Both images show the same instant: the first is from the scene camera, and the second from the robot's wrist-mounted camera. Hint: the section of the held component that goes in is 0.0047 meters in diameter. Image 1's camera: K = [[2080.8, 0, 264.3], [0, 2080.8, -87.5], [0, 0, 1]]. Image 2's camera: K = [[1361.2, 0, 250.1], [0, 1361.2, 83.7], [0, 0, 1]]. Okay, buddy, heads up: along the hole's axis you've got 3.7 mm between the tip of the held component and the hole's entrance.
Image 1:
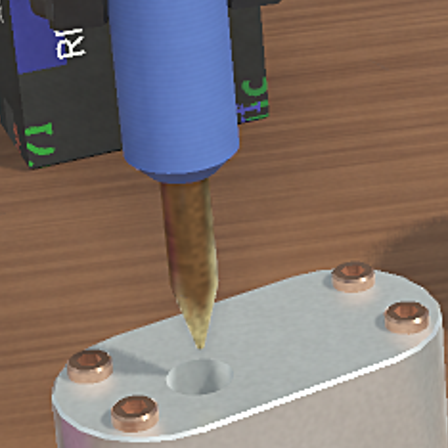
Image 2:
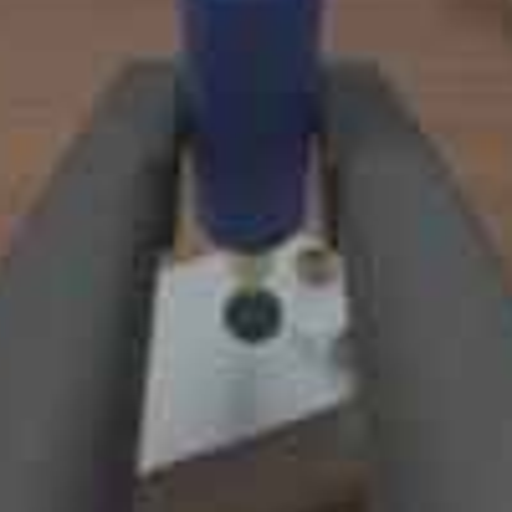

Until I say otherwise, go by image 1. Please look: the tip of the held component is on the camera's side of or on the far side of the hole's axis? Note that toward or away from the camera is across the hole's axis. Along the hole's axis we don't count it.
Camera's side
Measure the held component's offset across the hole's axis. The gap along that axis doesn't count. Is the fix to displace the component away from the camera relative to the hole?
Yes
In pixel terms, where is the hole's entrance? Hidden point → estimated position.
[199, 376]
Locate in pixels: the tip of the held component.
[200, 347]
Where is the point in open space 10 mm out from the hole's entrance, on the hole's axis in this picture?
[191, 285]
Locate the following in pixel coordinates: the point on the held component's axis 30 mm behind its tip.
[172, 60]
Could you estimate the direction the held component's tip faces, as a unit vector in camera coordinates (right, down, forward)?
[0.08, 0.95, 0.32]
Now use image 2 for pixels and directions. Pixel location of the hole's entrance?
[253, 314]
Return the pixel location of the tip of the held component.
[250, 294]
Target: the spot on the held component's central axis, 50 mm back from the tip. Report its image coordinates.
[250, 26]
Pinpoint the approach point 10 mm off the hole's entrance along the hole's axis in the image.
[253, 276]
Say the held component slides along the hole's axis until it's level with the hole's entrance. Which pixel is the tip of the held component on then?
[250, 308]
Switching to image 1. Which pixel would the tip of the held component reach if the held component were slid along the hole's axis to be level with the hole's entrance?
[203, 380]
